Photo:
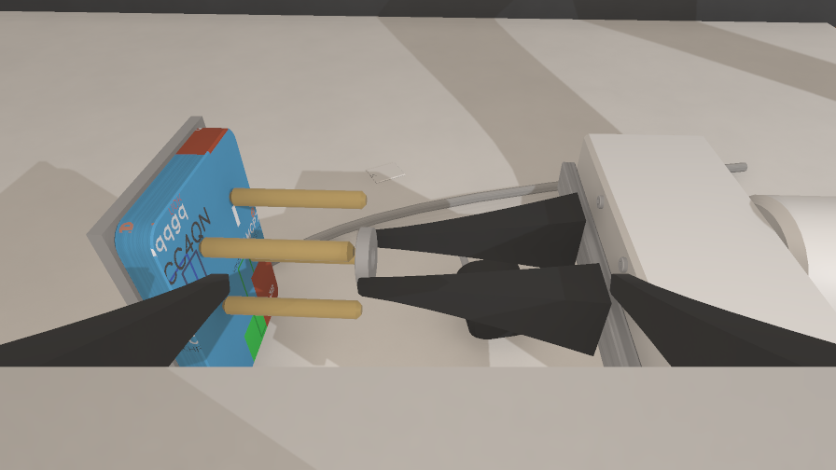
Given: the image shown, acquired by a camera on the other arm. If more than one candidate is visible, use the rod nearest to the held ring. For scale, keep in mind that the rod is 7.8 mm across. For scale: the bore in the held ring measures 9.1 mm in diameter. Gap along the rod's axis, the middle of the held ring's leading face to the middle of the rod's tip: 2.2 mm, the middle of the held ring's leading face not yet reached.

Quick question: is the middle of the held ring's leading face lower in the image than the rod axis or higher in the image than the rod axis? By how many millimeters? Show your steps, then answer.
Leading end at (360, 257), rod at (353, 251)
Gap along the axis ≈ 2.2 mm
Pushed straight on, it lands at (354, 257)
Its miss has a component of 5.4 px down in the image
Scale that way ≈ 2.66 px/mm
Offset = 5.4 / 2.66 = 2.0 mm
Final answer: lower, 2.0 mm
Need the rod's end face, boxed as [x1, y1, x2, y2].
[352, 246, 354, 257]
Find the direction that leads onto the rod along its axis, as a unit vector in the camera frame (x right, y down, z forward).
[-1.00, -0.03, 0.06]
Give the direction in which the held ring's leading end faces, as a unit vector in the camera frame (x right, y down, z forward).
[-1.00, -0.03, 0.06]
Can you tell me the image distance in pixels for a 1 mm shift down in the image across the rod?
2.7
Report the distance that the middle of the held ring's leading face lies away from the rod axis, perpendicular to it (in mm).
2.7 mm
